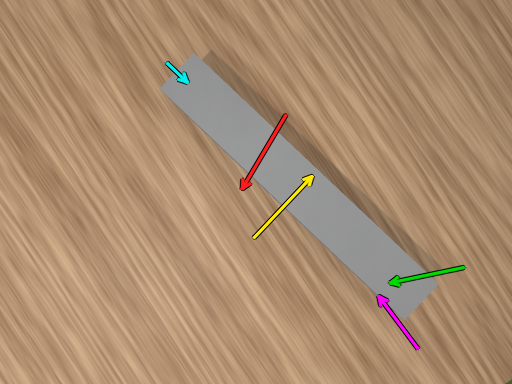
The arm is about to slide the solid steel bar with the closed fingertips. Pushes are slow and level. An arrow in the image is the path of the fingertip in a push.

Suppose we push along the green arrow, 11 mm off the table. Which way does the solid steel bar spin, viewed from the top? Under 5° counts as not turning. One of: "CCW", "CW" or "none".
CW
